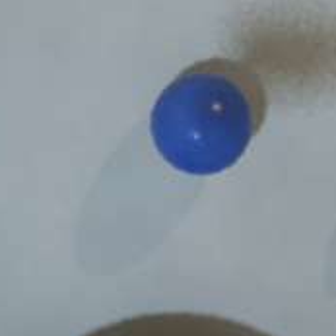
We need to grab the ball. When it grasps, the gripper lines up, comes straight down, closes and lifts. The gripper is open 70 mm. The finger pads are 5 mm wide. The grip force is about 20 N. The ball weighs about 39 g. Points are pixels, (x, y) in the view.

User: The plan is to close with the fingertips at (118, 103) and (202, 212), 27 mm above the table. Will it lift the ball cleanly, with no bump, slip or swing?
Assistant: No
